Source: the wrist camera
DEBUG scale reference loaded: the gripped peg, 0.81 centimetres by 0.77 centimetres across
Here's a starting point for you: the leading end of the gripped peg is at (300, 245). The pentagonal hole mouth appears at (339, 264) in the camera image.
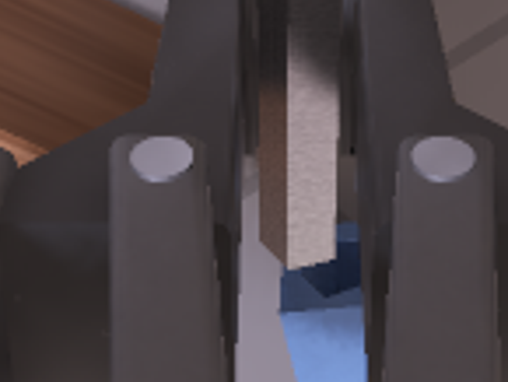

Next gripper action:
Tilt the gripped peg's rear end 10° left, pivoting on its tip. Twist it 2° clockwise, as seen from its rear end. Move the gripped peg 3.5 mm right and 1.2 mm to the far side. Then guide it straight in.
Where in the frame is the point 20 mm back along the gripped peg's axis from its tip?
(301, 96)
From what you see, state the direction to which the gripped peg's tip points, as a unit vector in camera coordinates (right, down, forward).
[0.00, 0.83, 0.56]
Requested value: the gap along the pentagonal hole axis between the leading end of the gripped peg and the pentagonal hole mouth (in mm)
5.3
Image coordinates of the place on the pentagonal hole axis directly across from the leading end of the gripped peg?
(331, 229)
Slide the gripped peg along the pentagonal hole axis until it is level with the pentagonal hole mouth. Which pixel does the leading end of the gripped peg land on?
(309, 280)
